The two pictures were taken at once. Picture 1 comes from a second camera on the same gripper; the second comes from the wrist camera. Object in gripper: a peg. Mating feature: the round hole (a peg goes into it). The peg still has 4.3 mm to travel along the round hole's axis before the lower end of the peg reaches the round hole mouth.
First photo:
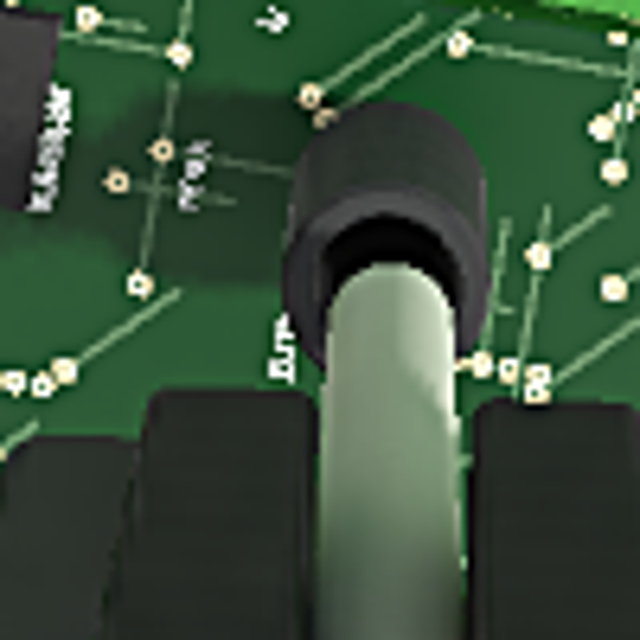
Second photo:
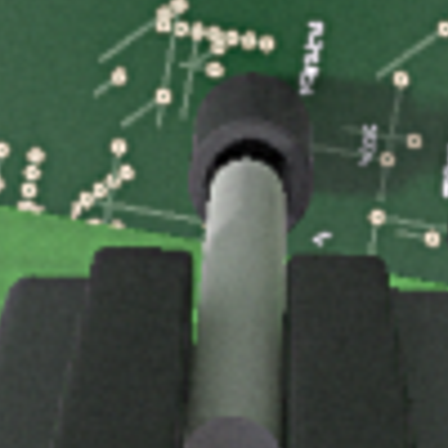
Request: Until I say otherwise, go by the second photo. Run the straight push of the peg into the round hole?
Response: Yes. It's lined up and straight, so guide it straight in.
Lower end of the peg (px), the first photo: (390, 325)
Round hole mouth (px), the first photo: (385, 289)
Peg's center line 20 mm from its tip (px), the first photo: (388, 492)
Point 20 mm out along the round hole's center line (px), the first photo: (380, 444)
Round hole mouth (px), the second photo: (251, 183)
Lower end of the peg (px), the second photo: (246, 196)
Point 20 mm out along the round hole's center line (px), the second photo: (248, 272)
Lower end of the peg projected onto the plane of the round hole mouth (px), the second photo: (247, 179)
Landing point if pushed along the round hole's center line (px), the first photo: (391, 295)
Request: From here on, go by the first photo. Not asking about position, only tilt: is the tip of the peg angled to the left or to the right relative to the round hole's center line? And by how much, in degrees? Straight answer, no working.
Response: 0°
